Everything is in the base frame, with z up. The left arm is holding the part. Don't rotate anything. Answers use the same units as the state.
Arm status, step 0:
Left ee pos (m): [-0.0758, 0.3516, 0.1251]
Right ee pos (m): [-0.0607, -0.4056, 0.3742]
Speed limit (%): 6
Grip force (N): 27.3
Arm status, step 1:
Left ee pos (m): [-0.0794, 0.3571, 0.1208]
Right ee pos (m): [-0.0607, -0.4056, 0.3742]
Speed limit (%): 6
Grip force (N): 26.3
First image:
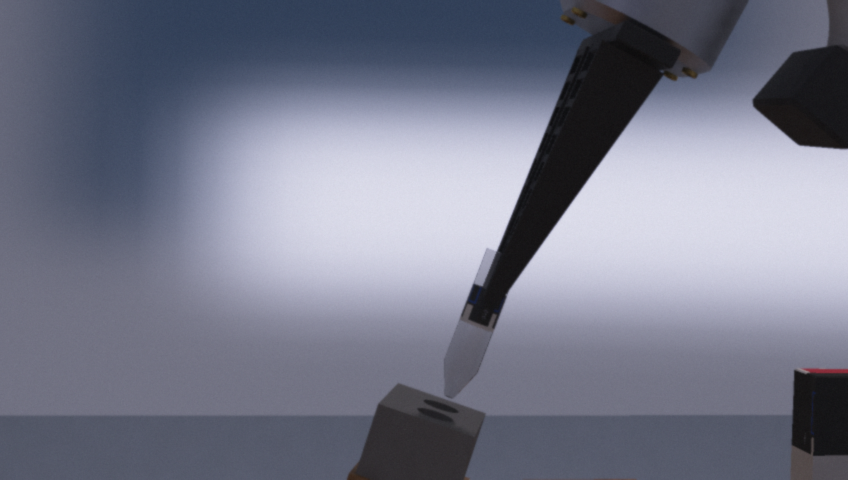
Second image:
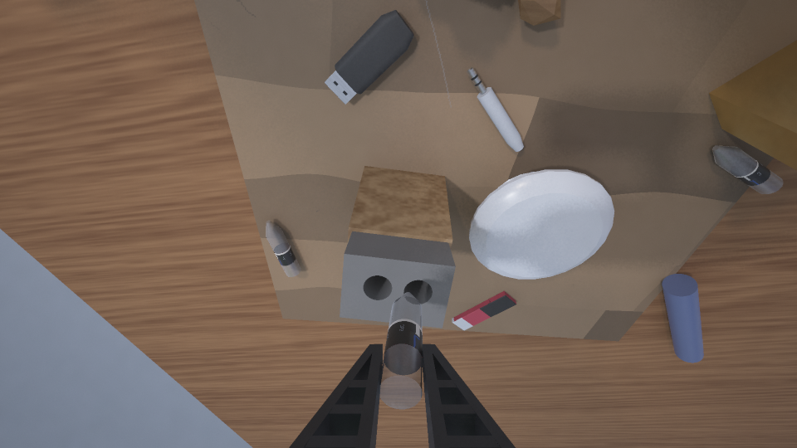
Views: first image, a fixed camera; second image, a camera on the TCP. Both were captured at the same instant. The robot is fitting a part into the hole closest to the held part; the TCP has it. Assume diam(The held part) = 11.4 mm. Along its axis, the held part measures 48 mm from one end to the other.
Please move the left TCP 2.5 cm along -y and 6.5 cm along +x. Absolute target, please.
[-0.0144, 0.3321, 0.1208]
